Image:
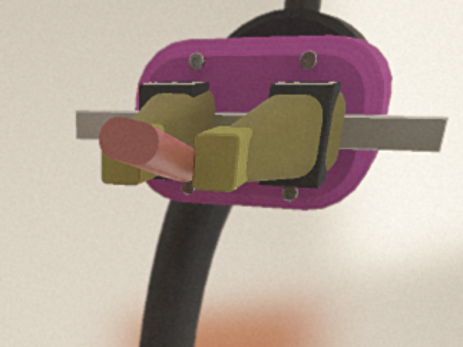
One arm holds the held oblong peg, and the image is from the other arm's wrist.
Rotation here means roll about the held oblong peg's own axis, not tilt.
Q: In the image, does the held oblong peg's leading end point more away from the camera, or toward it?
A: Toward
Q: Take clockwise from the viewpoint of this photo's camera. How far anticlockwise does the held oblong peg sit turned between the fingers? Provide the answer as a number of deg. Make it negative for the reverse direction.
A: -10
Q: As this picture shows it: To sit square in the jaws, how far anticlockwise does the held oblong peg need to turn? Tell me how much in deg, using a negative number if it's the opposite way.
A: +10
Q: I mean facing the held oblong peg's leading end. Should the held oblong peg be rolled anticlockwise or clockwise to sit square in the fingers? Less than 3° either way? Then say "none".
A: Anticlockwise
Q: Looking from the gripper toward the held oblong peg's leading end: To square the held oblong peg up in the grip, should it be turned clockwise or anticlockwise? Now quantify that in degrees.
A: Clockwise, 10°
